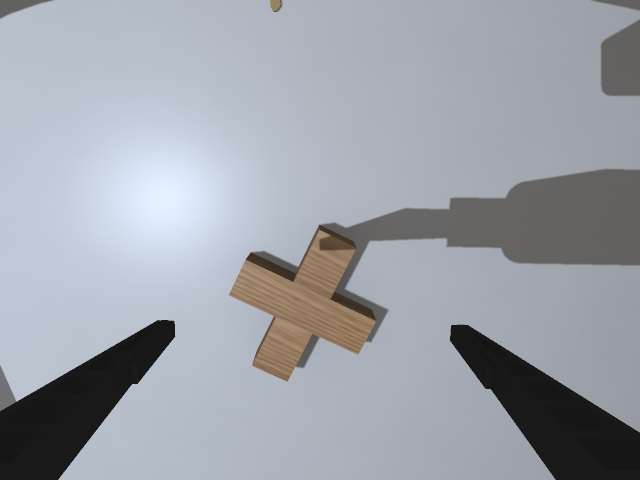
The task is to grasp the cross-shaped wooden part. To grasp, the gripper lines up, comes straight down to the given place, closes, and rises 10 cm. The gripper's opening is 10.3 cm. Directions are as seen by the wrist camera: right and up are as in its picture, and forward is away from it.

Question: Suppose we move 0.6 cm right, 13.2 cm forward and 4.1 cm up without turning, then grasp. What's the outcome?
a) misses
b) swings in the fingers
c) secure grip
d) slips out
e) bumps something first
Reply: d
